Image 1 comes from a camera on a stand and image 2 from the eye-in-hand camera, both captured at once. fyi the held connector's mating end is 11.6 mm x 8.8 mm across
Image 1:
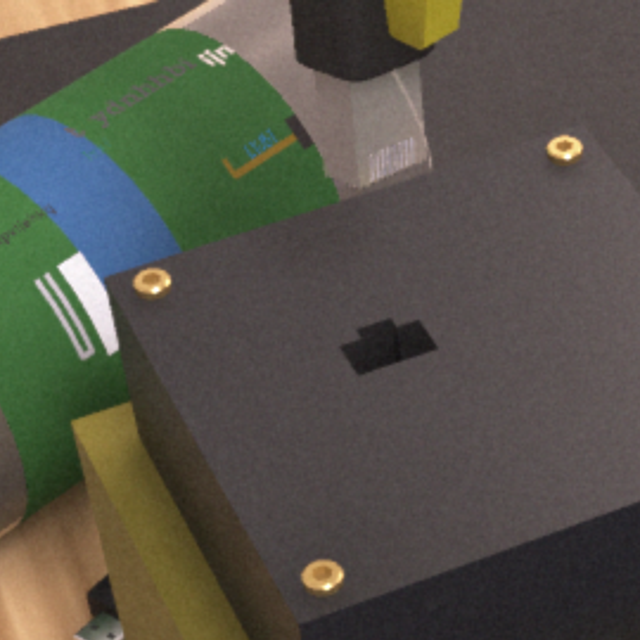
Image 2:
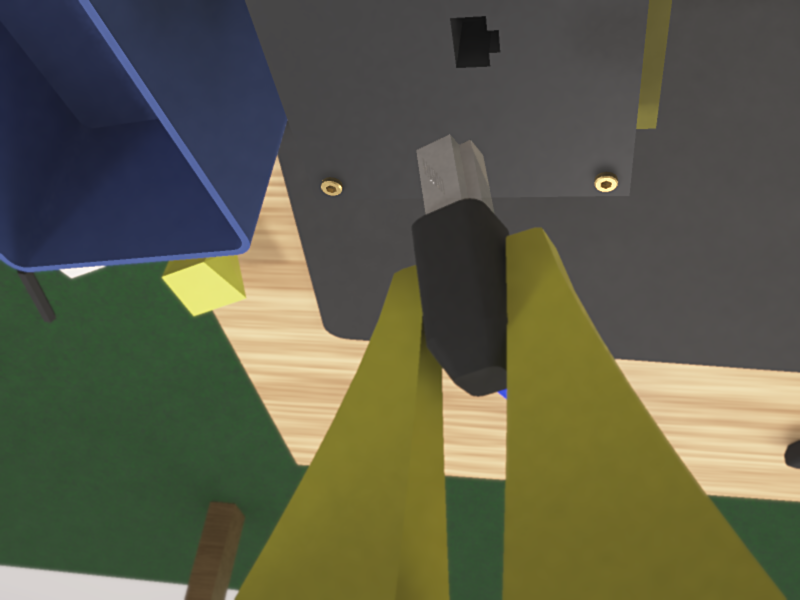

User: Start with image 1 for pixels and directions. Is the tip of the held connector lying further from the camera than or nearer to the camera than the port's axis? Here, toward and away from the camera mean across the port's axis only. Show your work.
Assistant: Image 1: tip at (375, 168), port at (388, 347)
Image 2: tip at (448, 159), port at (470, 42)
Let g be the gap along the axis, d the offset away from image 1's camera, and s the offset to the right in image 1
s ≈ 1.2 mm
In image 1 it looks 22.6 mm out along the axis: 0.76 g + 0.65 d = 22.6
In image 2 it looks -1.4 mm across the axis (right is positive): 0.99 d - 0.13 s = -1.4
Solving: g = 30.8 mm, d = -1.3 mm
Answer: nearer
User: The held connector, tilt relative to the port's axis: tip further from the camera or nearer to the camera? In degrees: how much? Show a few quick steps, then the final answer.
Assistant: Tip at (375, 168)
20 mm back along its center line: (362, 17)
If it were straight, that would be at (359, 36)
The difference has a component of 21.8 px further from the camera
At about 4.71 px/mm, that's 21.8 / 4.71 = 4.6 mm
Its back end leans asin(4.6 / 20) = 13° that way, so its tip points nearer to the camera
Answer: 13° nearer
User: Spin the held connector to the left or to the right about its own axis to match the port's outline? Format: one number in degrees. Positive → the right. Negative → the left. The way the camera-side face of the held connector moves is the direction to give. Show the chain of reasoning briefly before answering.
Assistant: Across its tip, its midline runs from (342, 183) to (409, 154)
Matched to the port, that would run from (333, 178) to (418, 159)
So it's rolled about 21° to the right
Answer: -21
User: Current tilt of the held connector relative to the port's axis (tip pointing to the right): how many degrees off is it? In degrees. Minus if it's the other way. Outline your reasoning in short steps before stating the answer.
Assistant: Tip at (375, 168)
20 mm back along its center line: (362, 17)
If it were straight, that would be at (359, 36)
The difference has a component of 4.8 px to the right
At about 8.16 px/mm, that's 4.8 / 8.16 = 0.6 mm
Its back end leans asin(0.6 / 20) = 2° that way, so its tip points to the left
Answer: -2
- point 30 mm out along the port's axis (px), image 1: (366, 169)
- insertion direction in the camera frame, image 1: [0.04, 0.66, 0.75]
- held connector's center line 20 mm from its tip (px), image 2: (464, 253)
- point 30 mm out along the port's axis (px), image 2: (457, 152)
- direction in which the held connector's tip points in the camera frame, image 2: [-0.09, -0.85, 0.51]
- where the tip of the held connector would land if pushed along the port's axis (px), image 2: (463, 46)
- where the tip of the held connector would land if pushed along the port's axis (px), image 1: (398, 352)
